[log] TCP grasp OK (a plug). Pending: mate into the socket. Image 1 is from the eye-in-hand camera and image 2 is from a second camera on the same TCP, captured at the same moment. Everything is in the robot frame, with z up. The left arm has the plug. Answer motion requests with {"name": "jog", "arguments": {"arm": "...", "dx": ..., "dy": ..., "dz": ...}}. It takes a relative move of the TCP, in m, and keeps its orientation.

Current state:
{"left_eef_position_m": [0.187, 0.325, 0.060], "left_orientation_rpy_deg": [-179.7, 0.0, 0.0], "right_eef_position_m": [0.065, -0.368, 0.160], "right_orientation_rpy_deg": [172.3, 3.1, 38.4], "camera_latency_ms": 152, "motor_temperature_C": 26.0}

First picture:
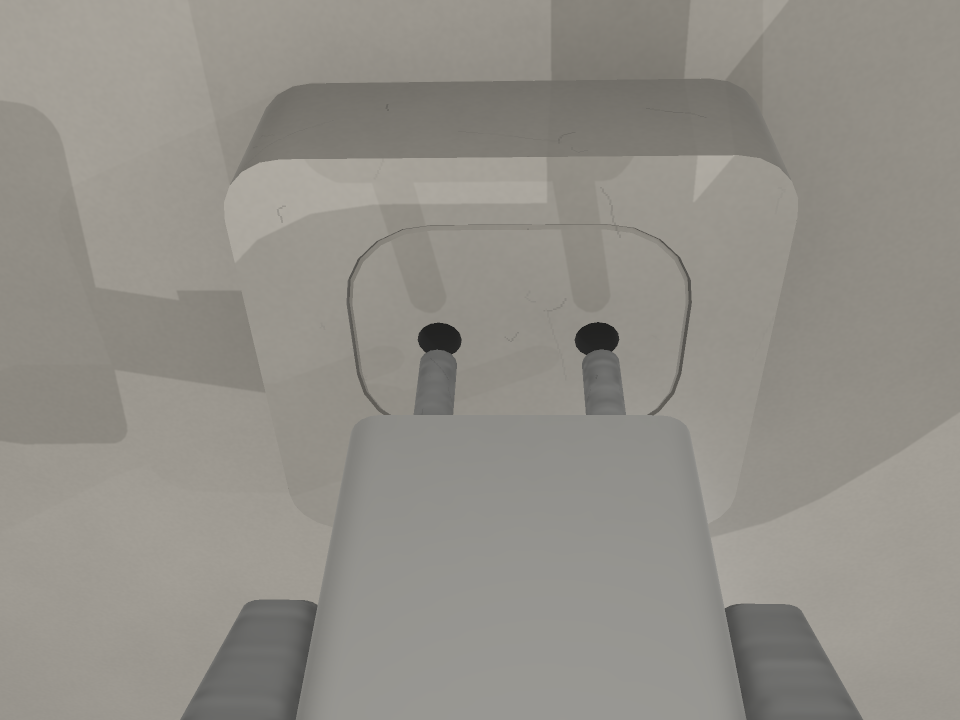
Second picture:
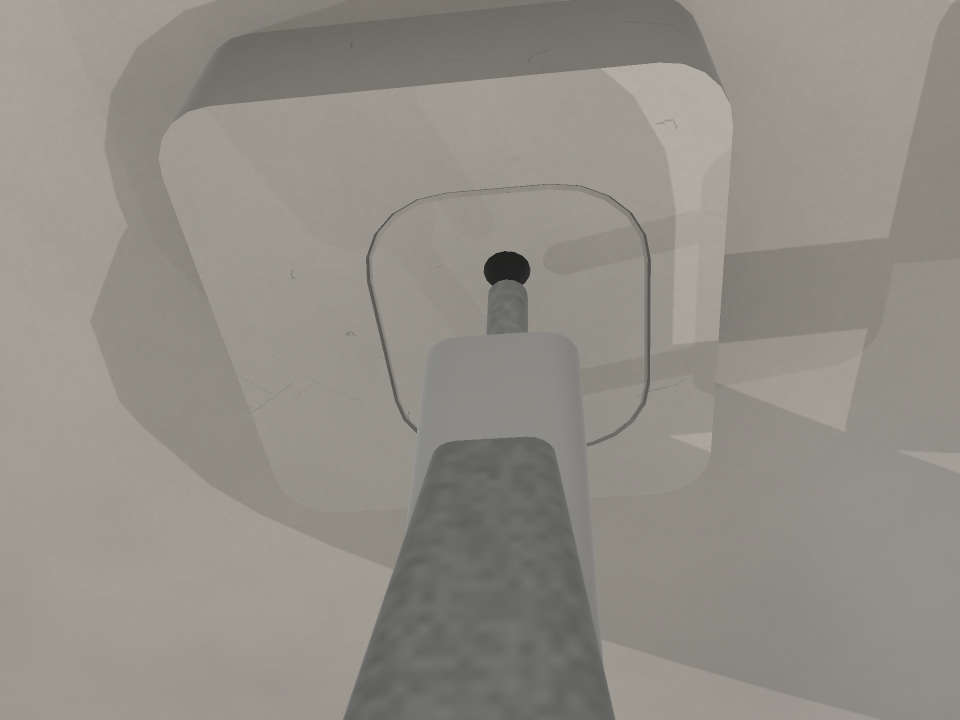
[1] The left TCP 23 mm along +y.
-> {"name": "jog", "arguments": {"arm": "left", "dx": 0.000, "dy": 0.023, "dz": 0.000}}

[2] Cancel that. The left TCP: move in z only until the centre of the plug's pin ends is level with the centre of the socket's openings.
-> {"name": "jog", "arguments": {"arm": "left", "dx": 0.000, "dy": 0.000, "dz": -0.004}}
